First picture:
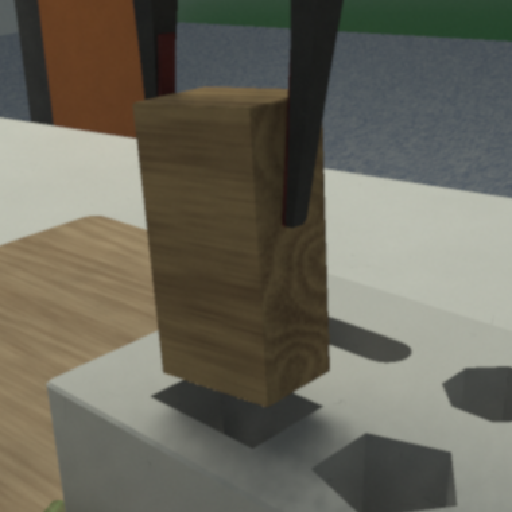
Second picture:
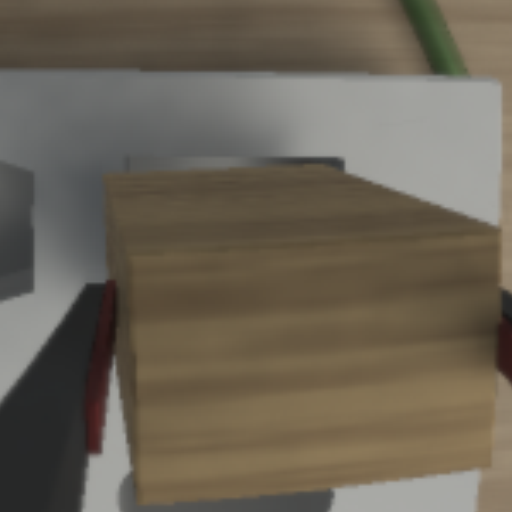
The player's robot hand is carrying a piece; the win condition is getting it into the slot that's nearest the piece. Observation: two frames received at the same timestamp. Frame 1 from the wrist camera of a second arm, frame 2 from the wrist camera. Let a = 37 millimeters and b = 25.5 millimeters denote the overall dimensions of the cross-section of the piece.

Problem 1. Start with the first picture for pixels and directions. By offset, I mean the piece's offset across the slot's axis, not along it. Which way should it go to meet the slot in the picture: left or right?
Left
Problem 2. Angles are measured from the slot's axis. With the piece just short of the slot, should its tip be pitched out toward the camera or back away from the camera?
Back away from the camera
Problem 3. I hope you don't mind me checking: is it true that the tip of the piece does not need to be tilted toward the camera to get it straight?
Yes
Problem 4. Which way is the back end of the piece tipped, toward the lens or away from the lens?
Away from the lens
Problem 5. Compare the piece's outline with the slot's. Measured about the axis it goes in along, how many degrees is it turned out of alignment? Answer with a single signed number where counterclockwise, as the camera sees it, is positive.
+3 degrees
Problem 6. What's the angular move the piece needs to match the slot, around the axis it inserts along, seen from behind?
3 degrees clockwise
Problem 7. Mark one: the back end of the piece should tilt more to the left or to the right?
right
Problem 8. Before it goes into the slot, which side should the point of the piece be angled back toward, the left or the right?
It should be angled back toward the left.
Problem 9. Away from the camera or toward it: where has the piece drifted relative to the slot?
Toward it
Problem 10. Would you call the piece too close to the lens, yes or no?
Yes
